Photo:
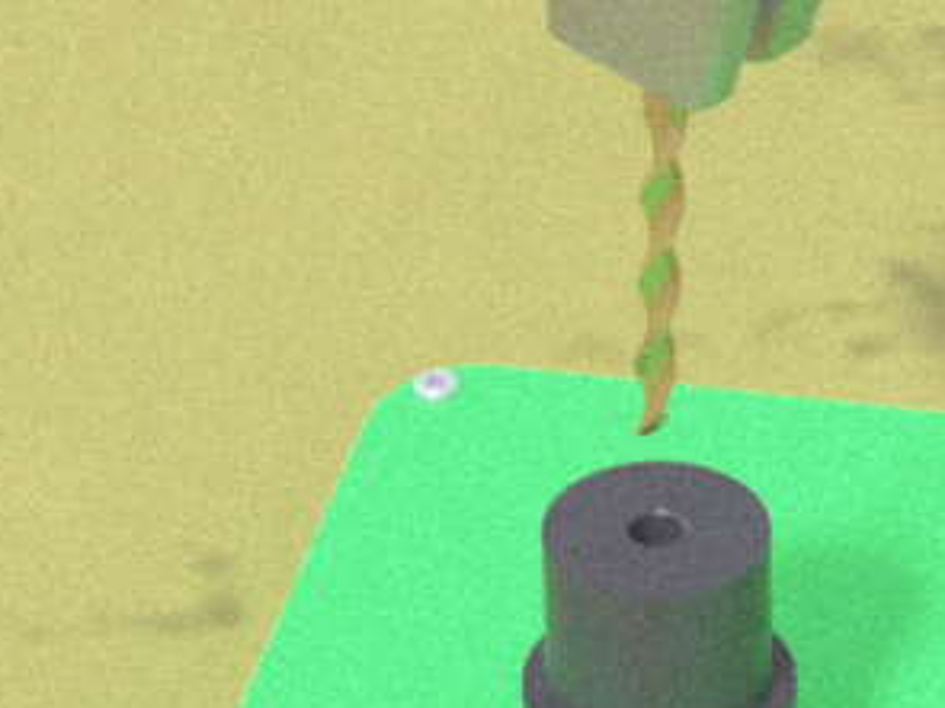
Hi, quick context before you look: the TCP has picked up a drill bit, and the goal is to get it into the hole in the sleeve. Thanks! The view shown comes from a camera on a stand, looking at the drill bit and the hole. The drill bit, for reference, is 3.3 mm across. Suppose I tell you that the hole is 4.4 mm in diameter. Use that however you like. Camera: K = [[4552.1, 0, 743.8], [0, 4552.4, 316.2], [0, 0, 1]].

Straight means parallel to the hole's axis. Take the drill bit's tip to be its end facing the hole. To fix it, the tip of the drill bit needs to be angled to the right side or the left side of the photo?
It needs to be angled to the right side.
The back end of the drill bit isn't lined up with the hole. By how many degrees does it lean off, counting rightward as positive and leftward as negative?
+2°
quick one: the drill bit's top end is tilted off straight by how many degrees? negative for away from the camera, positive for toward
+8°
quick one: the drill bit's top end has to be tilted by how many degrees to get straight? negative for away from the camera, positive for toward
-8°
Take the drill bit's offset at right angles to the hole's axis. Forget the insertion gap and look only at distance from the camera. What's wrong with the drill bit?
Too close to the camera.
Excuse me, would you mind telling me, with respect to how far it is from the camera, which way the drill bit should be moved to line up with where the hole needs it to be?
Farther from the camera
